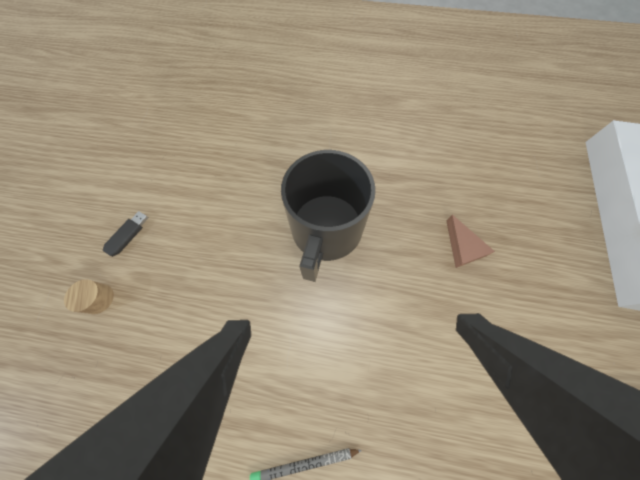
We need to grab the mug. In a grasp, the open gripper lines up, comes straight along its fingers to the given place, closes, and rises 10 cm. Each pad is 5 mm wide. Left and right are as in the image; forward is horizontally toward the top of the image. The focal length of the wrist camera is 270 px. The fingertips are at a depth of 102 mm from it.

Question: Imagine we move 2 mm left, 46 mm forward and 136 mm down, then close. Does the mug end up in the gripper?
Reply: No.
